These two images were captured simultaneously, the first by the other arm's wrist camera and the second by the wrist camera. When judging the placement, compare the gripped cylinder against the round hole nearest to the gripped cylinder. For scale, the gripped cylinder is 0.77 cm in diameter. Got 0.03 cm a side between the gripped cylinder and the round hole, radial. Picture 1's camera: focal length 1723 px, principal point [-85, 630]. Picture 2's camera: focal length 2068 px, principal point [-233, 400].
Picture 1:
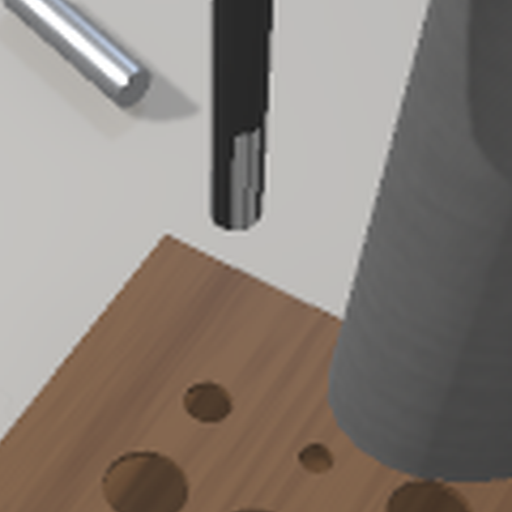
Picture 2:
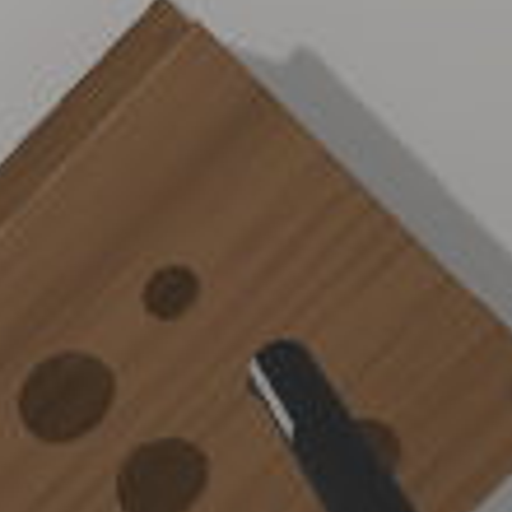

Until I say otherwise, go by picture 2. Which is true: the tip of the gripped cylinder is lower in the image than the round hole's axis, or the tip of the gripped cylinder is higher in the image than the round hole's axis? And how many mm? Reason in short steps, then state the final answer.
Tip at [281, 368], round hole at [172, 293]
Gap along the axis ≈ 40.0 mm
Pushed straight in, it lands at [176, 258]
Its miss has a component of 35.7 px up in the image
Scale that way ≈ 6.93 px/mm
Offset = 35.7 / 6.93 = 5.2 mm
So: higher, 5.2 mm

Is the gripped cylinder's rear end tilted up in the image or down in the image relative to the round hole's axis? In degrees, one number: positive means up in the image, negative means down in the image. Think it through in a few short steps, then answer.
Tip at [281, 368]
30 mm back along its center line: [348, 477]
If it were straight, that would be at [382, 475]
The difference has a component of 1.0 px down in the image
At about 8.67 px/mm, that's 1.0 / 8.67 = 0.1 mm
Its rear end leans asin(0.1 / 30) = 0° that way
So: 0

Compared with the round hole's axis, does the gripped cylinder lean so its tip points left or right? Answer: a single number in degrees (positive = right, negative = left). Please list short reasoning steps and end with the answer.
Tip at [281, 368]
30 mm back along its center line: [348, 477]
If it were straight, that would be at [382, 475]
The difference has a component of 33.1 px left
At about 9.11 px/mm, that's 33.1 / 9.11 = 3.6 mm
Its rear end leans asin(3.6 / 30) = 7° that way, so its tip points right
So: +7

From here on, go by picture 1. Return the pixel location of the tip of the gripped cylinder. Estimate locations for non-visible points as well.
[235, 212]

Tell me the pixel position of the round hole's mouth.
[208, 402]

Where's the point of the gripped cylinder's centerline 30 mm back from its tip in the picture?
[240, 61]

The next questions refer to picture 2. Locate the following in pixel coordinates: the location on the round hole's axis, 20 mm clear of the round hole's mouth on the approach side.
[220, 347]

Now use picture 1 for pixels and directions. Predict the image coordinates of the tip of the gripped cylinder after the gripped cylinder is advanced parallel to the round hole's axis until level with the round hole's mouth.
[202, 377]

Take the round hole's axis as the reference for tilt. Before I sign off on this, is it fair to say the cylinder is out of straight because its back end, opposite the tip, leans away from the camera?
No

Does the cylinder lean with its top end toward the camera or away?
toward

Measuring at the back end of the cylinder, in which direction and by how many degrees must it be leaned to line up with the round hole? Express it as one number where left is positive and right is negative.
-6°
